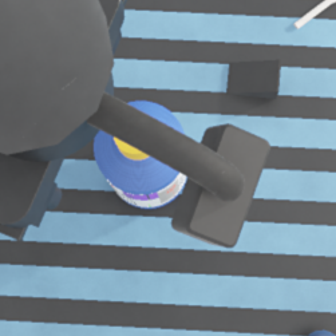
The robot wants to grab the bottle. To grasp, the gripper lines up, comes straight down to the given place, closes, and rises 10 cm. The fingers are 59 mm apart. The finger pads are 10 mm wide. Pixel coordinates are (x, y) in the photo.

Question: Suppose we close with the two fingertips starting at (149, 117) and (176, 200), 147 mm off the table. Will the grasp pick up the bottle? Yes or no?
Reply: No
